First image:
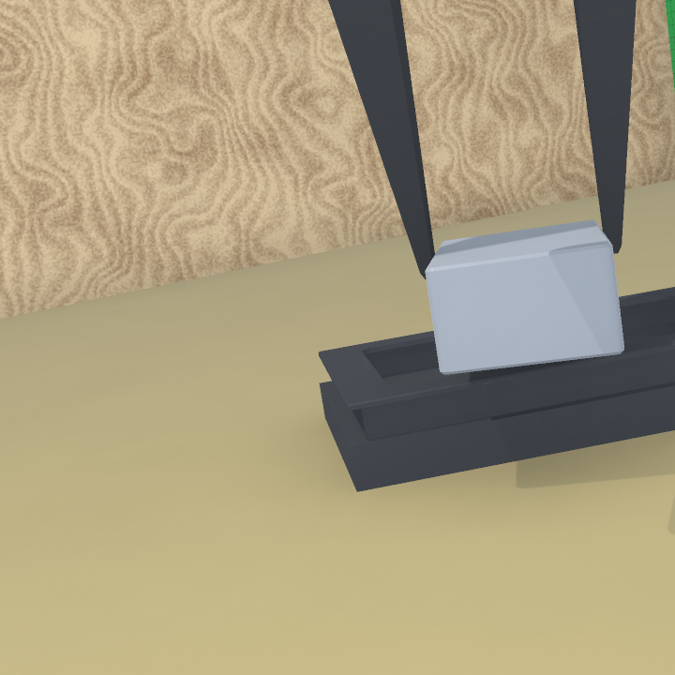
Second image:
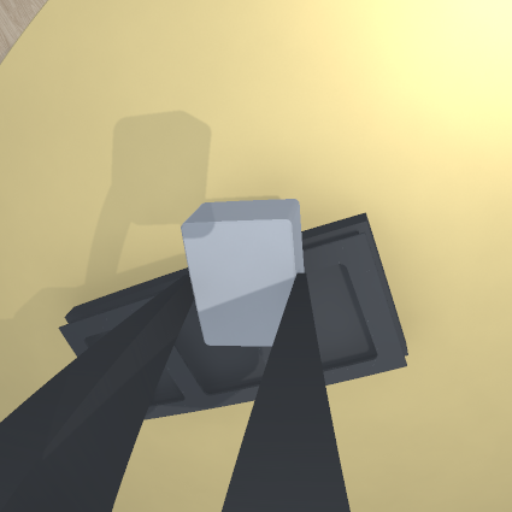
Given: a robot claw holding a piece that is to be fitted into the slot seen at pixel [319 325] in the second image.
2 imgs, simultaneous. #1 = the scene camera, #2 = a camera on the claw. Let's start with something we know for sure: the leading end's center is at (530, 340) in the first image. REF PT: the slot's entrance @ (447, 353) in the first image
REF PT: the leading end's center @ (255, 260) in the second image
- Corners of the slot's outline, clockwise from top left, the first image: (360, 349), (494, 325), (549, 357), (389, 387)
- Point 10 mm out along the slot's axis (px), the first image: (441, 317)
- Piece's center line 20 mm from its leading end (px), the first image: (519, 256)
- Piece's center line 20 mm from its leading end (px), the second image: (244, 284)
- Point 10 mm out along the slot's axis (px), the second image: (318, 337)
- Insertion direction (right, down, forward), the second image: [-0.01, -0.46, 0.89]
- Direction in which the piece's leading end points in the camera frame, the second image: [-0.01, -0.46, 0.89]
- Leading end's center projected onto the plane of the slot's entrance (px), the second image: (259, 251)
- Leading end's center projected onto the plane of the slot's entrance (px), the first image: (534, 375)

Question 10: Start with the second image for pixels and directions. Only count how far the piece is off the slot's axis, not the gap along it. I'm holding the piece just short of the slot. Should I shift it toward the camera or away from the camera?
I should shift it away from the camera.

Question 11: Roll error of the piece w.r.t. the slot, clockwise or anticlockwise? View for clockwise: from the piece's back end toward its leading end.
Clockwise

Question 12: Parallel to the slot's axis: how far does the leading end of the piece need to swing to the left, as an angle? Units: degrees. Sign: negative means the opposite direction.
0.1

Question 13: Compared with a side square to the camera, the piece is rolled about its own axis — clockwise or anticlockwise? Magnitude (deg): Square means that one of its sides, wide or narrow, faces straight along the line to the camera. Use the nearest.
Anticlockwise, 28.8°

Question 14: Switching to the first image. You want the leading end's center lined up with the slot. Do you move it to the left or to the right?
Left
